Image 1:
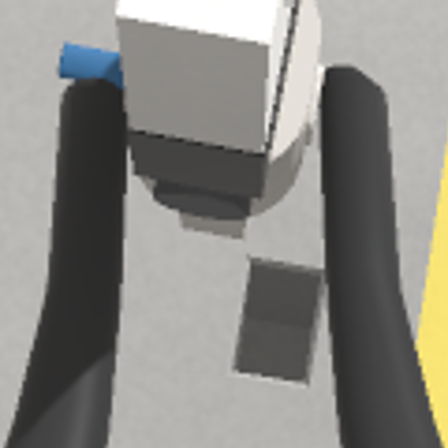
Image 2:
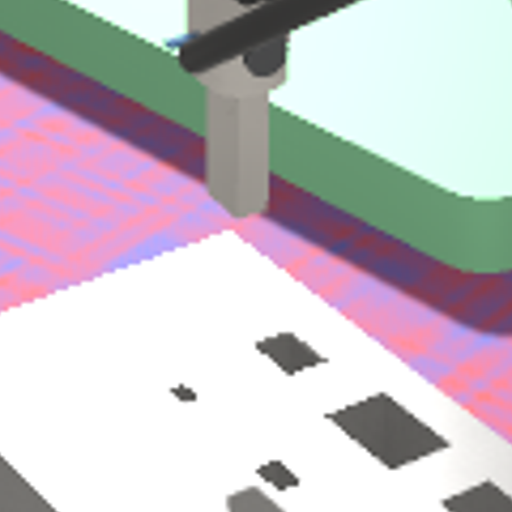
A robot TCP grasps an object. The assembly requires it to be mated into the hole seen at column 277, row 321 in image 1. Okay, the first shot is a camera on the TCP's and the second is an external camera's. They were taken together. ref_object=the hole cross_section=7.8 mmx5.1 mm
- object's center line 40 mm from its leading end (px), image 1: [223, 11]
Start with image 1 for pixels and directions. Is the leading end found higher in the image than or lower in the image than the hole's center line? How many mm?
higher, 4 mm
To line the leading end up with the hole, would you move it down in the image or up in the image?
down
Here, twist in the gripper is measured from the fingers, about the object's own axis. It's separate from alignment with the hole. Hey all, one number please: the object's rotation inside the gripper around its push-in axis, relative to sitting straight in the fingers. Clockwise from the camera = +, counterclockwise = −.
11.0°
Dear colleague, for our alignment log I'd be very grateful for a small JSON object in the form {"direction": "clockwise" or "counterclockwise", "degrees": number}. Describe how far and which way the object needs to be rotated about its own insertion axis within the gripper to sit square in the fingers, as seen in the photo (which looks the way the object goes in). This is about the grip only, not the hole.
{"direction": "counterclockwise", "degrees": 11.0}
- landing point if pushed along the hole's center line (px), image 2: [240, 351]
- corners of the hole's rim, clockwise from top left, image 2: [253, 344], [288, 331], [325, 360], [290, 374]
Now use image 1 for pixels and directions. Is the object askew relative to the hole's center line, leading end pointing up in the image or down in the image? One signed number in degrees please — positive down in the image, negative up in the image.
-2.6
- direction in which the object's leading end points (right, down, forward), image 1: [0.00, 0.30, 0.95]
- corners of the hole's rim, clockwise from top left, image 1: [250, 261], [322, 274], [304, 382], [231, 369]
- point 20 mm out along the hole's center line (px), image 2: [287, 208]
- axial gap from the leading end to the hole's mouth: 21 mm
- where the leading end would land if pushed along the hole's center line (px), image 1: [220, 261]
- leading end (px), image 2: [237, 202]
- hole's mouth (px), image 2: [289, 352]
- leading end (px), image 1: [223, 183]
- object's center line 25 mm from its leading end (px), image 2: [237, 15]
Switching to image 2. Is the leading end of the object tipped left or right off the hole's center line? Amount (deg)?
left, 1.3°
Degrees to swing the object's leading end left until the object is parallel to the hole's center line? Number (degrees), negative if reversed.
-1.3
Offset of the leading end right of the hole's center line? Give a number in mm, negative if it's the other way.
-6
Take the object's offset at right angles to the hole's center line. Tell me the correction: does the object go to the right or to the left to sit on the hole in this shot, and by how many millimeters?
To the right, 6 millimeters
